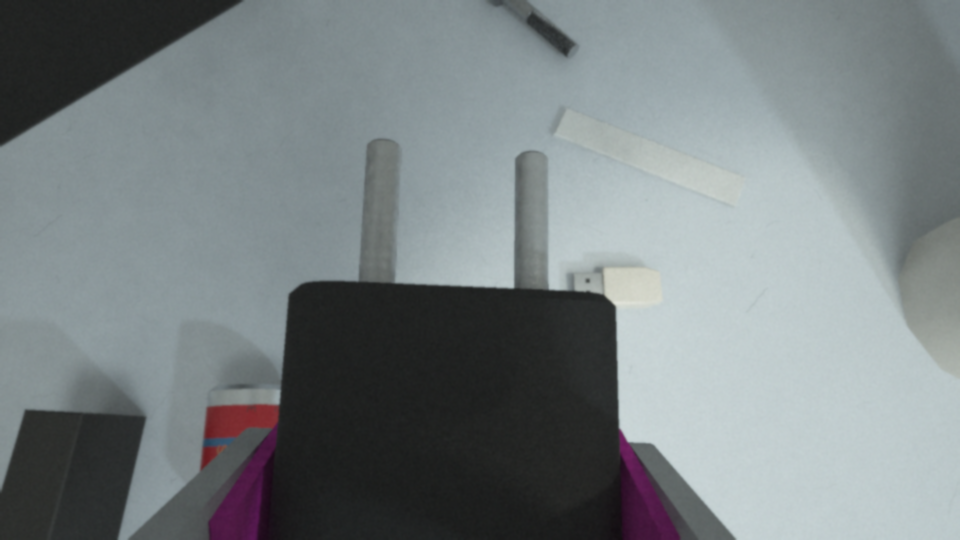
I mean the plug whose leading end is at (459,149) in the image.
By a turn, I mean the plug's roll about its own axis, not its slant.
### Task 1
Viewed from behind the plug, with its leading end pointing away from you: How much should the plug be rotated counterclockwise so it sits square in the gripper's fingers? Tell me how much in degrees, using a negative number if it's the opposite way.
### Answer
+6

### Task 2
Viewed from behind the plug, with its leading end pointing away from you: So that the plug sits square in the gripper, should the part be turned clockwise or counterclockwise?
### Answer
Counterclockwise

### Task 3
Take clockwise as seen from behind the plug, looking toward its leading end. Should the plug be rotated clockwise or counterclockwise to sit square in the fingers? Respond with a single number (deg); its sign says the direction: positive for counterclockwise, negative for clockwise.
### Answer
+6

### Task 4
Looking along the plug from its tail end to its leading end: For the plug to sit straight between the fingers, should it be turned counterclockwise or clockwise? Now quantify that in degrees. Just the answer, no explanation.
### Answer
6 degrees counterclockwise
